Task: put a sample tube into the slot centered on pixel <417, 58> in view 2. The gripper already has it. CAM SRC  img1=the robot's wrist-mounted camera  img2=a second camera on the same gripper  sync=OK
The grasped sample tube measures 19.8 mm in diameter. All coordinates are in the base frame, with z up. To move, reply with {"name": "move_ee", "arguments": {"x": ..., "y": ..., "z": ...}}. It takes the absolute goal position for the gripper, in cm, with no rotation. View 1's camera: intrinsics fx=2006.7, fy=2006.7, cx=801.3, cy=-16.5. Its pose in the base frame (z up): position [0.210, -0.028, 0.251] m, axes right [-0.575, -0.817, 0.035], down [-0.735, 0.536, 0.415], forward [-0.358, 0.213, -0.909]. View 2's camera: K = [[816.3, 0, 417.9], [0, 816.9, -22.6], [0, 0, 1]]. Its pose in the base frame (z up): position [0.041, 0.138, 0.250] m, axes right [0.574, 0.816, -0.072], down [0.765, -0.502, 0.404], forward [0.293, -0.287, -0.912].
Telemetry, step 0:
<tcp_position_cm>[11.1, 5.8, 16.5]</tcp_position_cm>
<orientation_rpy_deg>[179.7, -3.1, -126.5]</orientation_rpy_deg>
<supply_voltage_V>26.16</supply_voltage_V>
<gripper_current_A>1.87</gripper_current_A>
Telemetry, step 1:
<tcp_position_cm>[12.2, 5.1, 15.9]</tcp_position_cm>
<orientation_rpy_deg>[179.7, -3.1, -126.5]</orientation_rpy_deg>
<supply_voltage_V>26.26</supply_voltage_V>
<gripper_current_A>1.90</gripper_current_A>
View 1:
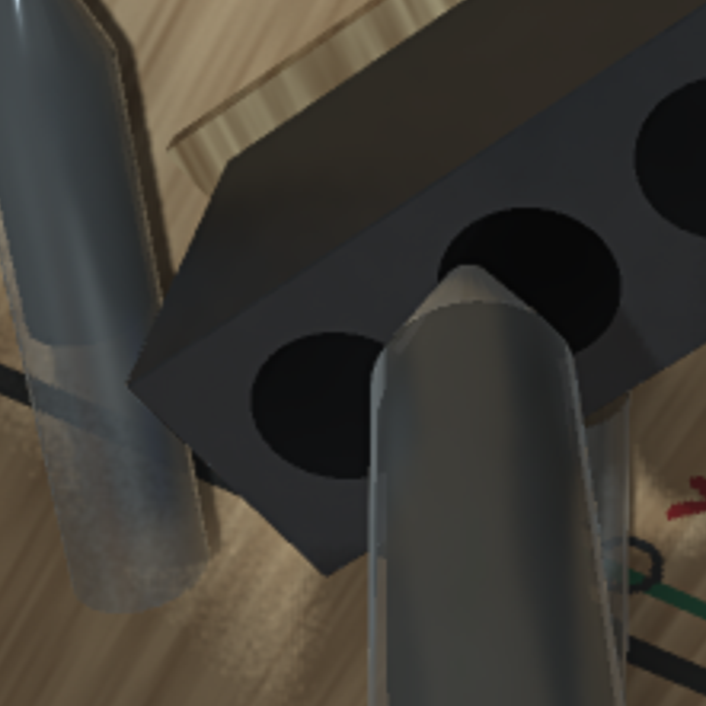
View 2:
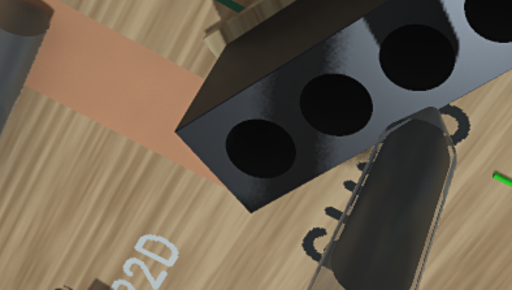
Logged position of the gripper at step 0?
[11.1, 5.8, 16.5]
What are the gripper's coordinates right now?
[12.2, 5.1, 15.9]
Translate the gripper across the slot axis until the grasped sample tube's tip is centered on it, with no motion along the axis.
{"name": "move_ee", "arguments": {"x": 11.2, "y": 5.2, "z": 15.9}}
